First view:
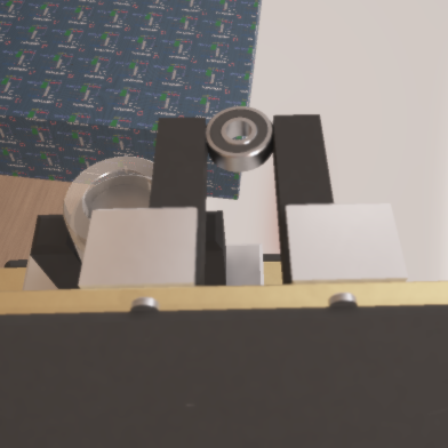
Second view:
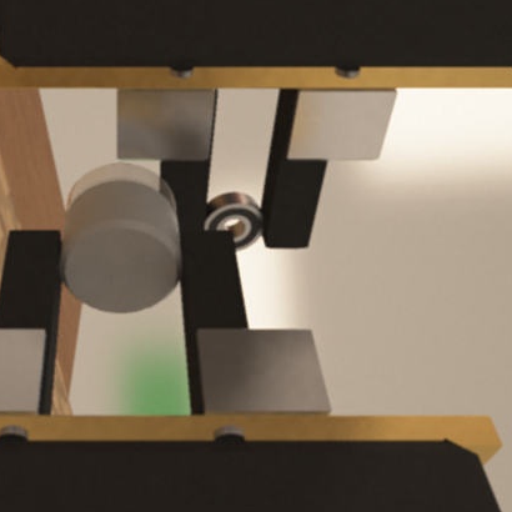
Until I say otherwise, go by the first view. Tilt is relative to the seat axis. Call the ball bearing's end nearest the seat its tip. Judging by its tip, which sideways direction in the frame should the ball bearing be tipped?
Left
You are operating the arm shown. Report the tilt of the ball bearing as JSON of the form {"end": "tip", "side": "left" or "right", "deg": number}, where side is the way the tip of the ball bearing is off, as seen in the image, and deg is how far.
{"end": "tip", "side": "right", "deg": 4.0}
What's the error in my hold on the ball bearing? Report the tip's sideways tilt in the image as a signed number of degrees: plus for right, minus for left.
4.0°
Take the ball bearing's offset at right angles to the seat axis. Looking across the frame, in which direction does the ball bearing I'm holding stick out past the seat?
To the right.
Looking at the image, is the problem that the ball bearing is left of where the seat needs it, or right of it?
It's right of it.
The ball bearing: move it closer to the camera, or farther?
Closer
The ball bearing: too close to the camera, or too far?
Too far
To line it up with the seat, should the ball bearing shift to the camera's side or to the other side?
the camera's side
